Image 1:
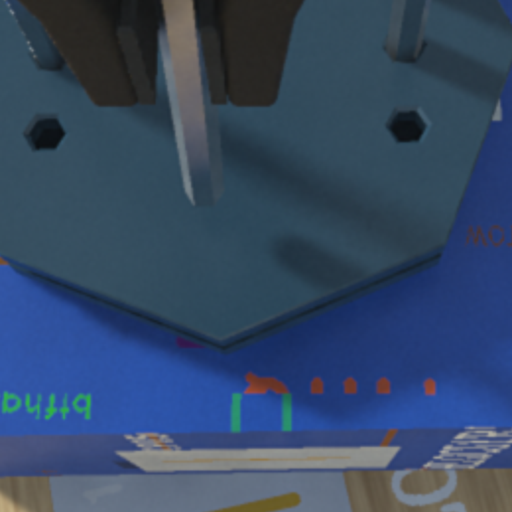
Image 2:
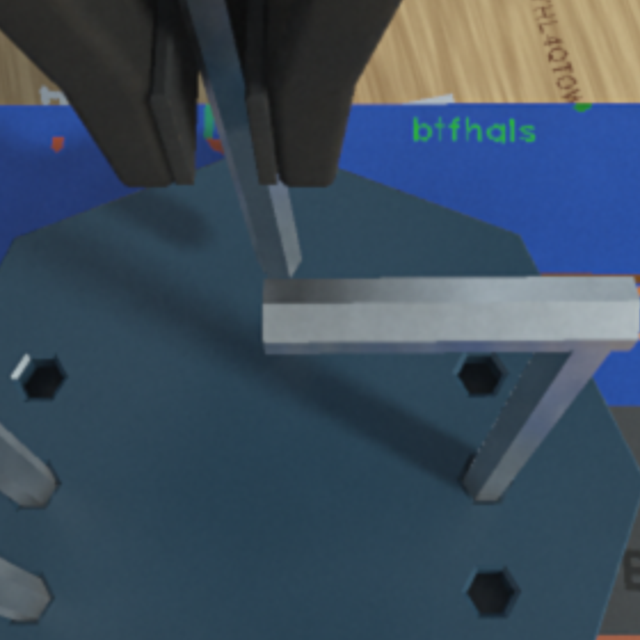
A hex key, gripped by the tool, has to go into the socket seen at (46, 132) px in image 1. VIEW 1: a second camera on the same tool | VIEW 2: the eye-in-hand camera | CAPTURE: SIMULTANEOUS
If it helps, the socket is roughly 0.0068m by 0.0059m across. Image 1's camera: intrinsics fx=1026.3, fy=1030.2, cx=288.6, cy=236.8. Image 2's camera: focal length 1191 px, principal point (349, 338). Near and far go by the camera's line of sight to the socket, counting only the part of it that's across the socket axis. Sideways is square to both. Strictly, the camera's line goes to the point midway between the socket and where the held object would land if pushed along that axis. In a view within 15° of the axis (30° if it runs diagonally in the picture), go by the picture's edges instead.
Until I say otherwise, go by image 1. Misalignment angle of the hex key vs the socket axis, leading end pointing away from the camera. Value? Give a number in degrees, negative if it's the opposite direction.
0

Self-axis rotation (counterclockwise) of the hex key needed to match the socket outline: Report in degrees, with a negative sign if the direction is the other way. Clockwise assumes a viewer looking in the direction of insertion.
1

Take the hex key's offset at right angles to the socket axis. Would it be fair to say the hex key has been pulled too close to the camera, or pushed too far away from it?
pulled

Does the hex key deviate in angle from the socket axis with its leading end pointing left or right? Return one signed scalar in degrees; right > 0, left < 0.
-3

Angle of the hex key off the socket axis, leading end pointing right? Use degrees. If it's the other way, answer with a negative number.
-3
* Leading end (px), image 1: (204, 191)
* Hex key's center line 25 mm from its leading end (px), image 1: (196, 126)
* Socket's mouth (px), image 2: (480, 373)
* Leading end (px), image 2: (279, 260)
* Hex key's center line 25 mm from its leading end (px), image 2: (262, 191)
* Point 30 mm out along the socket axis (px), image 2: (510, 305)
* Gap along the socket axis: 8.0 mm
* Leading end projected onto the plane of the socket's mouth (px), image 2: (281, 280)
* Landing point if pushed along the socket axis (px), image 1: (209, 207)
